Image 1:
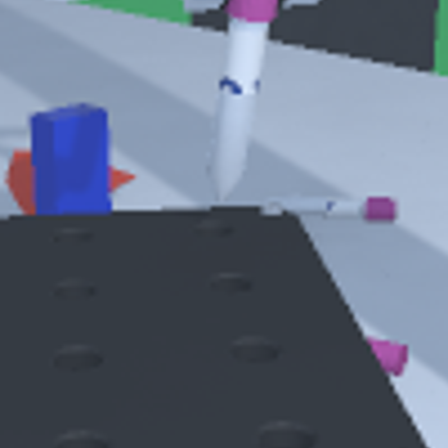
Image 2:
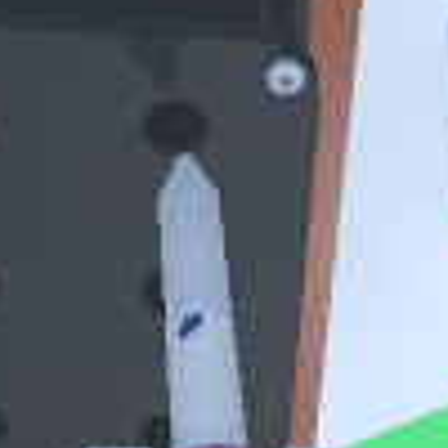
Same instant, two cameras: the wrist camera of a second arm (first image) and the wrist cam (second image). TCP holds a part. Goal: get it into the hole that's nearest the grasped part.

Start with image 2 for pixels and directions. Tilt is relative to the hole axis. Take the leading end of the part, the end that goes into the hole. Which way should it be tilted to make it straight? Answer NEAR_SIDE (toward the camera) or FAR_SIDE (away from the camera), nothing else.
FAR_SIDE

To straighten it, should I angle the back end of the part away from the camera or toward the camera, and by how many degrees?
Toward the camera, 9 degrees

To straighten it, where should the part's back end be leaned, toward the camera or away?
It should be leaned toward the camera.

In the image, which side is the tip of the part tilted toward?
Left

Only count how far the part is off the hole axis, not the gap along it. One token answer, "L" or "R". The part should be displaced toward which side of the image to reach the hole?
L

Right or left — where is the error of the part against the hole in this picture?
Right

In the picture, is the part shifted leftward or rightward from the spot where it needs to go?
It's shifted rightward.
